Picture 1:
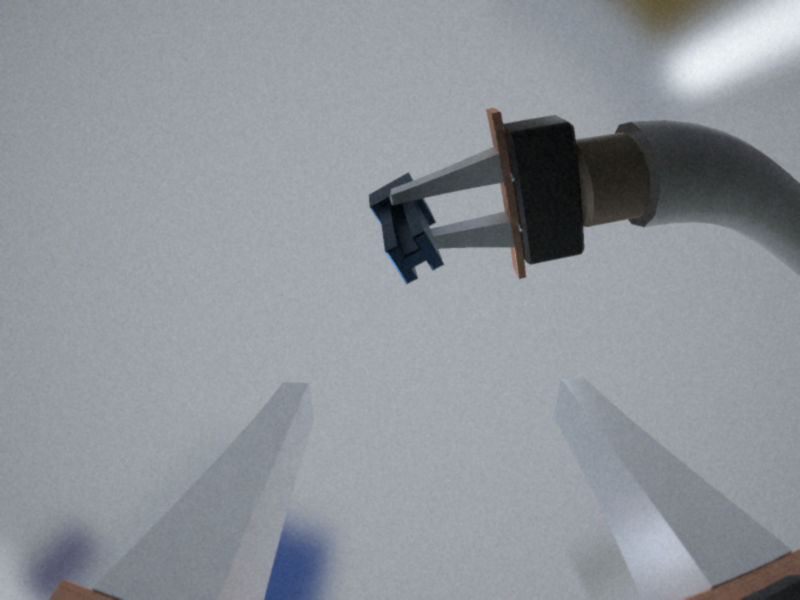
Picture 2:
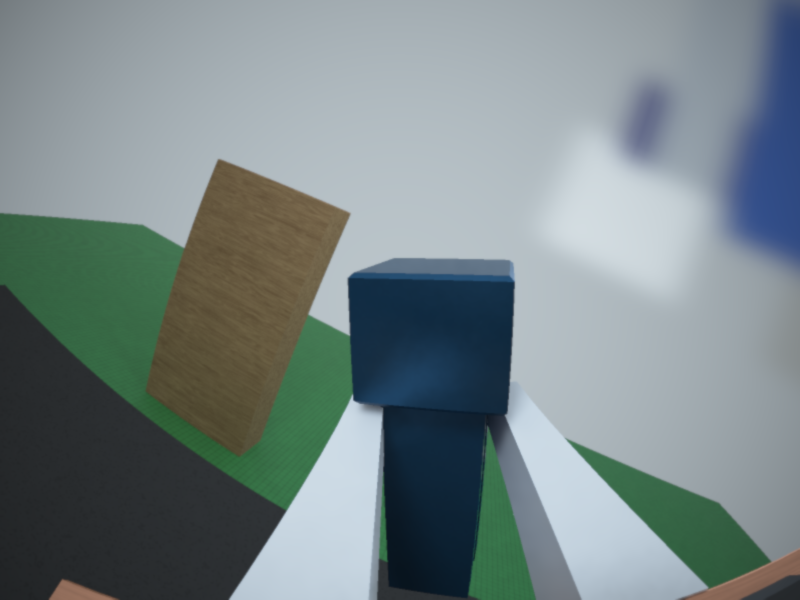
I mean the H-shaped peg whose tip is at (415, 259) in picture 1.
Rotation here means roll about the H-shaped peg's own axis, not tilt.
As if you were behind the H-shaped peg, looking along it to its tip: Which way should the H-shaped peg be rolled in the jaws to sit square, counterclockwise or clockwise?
Counterclockwise

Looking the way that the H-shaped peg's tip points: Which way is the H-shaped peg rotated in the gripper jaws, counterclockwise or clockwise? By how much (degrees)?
15° clockwise

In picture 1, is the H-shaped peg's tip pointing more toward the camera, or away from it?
Toward

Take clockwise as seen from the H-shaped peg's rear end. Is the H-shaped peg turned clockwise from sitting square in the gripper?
Yes
